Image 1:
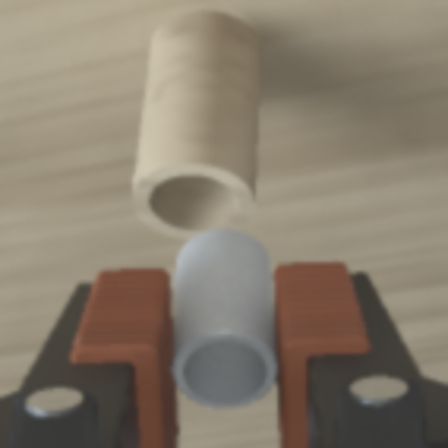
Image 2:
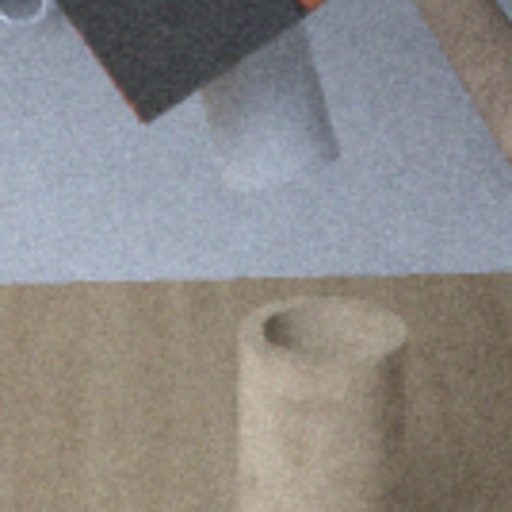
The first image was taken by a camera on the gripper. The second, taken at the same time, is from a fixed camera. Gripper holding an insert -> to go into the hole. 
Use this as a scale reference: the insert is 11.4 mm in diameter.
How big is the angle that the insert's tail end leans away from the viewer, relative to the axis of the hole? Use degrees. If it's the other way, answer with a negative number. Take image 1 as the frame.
-18
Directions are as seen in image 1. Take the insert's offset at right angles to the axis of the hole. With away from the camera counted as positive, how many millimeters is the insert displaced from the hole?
-5 mm
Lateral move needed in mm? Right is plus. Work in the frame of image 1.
-4 mm
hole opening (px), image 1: (193, 203)
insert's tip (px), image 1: (223, 267)
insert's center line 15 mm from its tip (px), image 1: (224, 348)
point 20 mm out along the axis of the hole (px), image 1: (183, 333)
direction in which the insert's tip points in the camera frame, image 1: [-0.03, -0.60, 0.80]
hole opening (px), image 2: (322, 329)
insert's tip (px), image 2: (283, 169)
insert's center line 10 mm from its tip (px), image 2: (254, 69)
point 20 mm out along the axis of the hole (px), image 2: (325, 127)
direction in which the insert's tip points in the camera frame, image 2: [0.27, 0.95, 0.13]
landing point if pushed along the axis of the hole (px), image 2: (282, 304)
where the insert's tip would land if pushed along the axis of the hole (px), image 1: (229, 179)
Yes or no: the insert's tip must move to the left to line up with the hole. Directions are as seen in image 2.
no
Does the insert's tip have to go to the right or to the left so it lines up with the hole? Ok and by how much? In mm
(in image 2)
right, 4 mm
